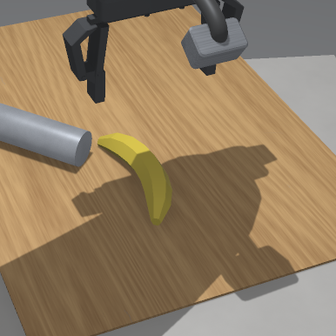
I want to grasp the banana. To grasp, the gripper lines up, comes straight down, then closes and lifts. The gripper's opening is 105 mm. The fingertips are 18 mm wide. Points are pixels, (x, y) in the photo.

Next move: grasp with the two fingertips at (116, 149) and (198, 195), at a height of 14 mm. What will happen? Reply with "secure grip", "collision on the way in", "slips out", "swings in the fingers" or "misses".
collision on the way in
